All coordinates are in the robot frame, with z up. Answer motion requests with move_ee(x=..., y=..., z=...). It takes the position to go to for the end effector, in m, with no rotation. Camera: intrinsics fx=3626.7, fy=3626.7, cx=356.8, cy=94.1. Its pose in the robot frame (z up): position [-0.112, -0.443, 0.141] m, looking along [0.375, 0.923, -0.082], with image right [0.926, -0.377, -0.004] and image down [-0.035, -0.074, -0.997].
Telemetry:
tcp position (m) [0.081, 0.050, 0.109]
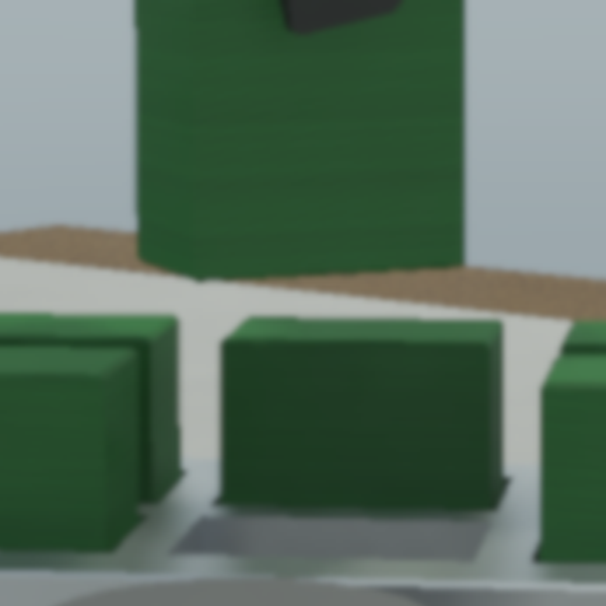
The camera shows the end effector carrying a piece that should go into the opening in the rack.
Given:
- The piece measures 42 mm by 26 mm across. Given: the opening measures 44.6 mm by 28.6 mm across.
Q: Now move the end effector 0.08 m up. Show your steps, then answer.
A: Now at [0.081, 0.050, 0.109]
Move by [0.000, 0.000, 0.080]
x: 0.081 + 0.000 = 0.081
y: 0.050 + 0.000 = 0.050
z: 0.109 + 0.080 = 0.189
Answer: move_ee(x=0.081, y=0.050, z=0.189)
